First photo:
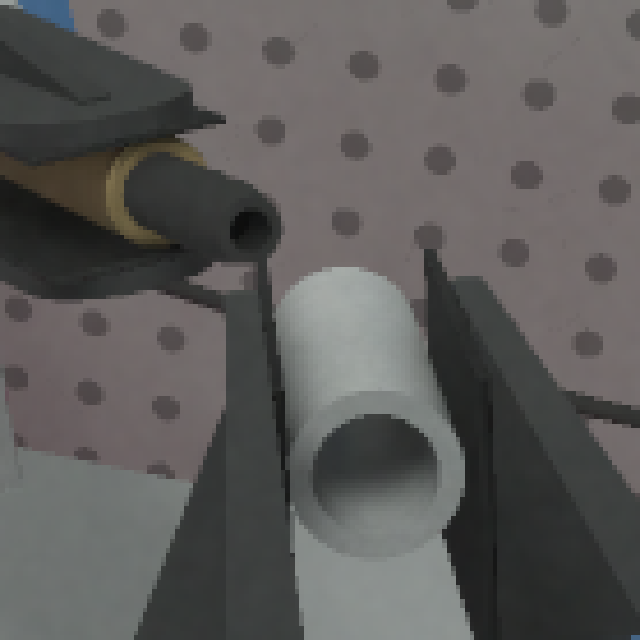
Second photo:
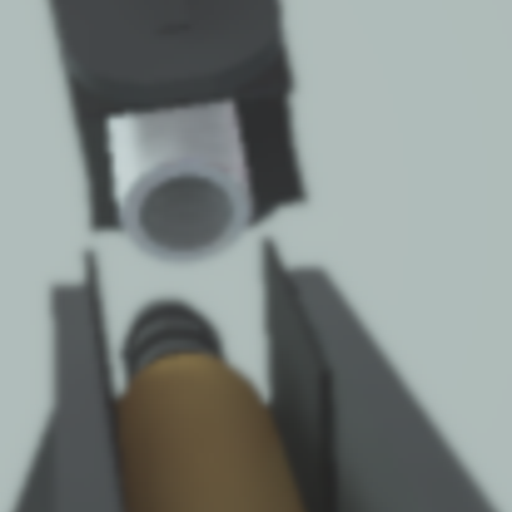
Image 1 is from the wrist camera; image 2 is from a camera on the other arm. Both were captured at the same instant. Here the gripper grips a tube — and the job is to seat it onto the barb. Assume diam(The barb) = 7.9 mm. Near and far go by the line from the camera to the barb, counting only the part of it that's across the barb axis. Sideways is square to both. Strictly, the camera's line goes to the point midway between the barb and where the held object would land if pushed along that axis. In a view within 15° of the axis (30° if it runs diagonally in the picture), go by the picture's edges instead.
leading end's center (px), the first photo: x=343, y=337
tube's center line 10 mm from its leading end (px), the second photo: x=176, y=150
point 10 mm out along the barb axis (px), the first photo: x=297, y=251
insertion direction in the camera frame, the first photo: [-0.37, -0.16, 0.92]
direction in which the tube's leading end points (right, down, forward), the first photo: [0.00, -0.24, 0.97]
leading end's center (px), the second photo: x=186, y=213
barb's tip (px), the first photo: x=250, y=230
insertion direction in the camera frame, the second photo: [0.00, 0.24, -0.97]

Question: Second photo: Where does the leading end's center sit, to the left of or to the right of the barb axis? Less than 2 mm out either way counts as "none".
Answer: right

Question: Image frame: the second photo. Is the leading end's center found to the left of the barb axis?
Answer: no
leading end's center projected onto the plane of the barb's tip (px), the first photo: x=221, y=277
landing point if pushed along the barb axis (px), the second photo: x=210, y=290

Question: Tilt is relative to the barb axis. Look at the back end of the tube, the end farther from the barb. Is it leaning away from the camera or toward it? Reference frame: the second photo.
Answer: Toward it

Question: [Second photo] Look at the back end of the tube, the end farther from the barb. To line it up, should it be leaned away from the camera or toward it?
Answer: Away

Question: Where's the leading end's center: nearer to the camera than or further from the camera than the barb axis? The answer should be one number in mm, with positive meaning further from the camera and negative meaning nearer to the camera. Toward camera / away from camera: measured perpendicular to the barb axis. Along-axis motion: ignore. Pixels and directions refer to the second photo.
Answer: -2.6
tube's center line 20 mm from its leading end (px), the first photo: x=363, y=422
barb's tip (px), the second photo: x=167, y=334
